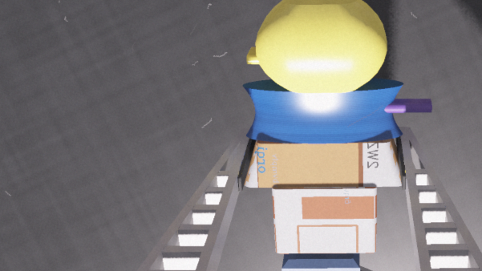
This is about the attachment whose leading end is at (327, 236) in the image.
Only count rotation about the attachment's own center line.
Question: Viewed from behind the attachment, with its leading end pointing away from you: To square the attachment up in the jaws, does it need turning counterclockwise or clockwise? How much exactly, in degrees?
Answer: 0 degrees
